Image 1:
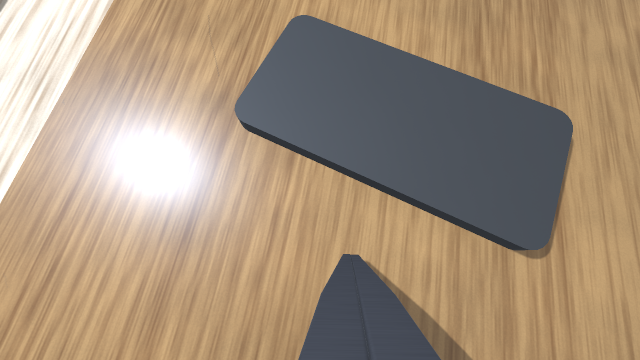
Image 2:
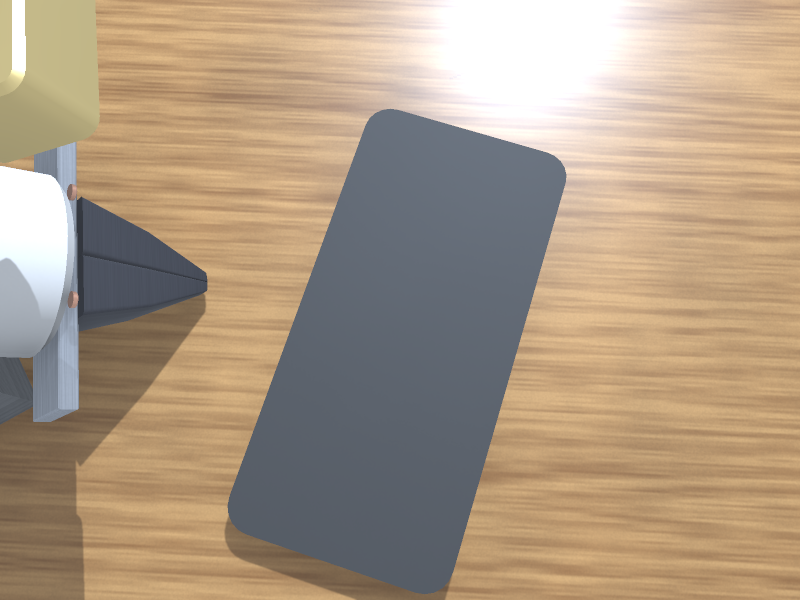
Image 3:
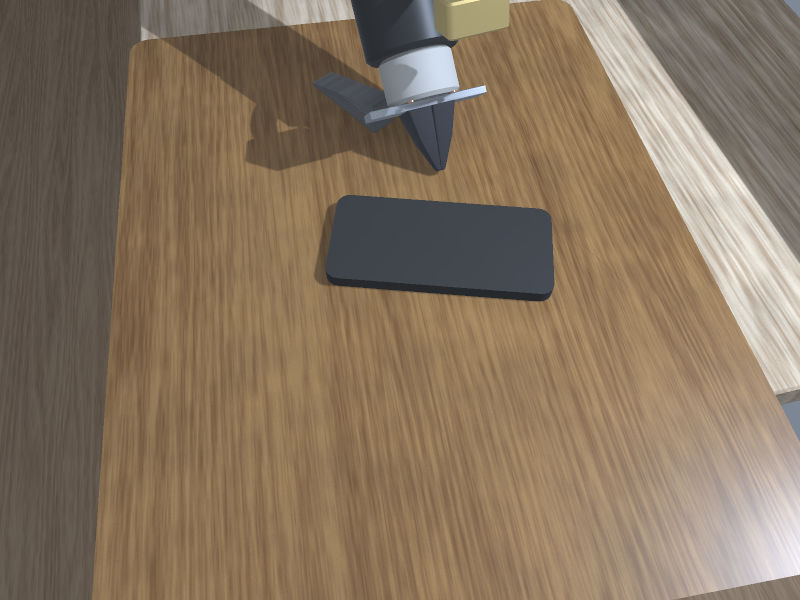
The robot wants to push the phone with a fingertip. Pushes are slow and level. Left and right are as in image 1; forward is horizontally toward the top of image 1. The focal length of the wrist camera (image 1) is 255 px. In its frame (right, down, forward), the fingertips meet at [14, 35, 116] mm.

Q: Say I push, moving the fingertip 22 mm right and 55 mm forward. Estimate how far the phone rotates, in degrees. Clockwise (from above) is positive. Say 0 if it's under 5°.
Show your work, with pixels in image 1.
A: The push goes from [349, 257] to [388, 147].
In image 1, it goes mostly up.
The center of mass is at [399, 120].
The push's line passes through the center of mass.
Pushing up, through the center of mass, slides it with almost no turn.
Answer: 0

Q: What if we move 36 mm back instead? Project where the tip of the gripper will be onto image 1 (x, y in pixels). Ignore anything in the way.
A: [352, 347]

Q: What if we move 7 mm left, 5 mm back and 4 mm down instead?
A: [333, 270]

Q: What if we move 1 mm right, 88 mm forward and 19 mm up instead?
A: [350, 66]
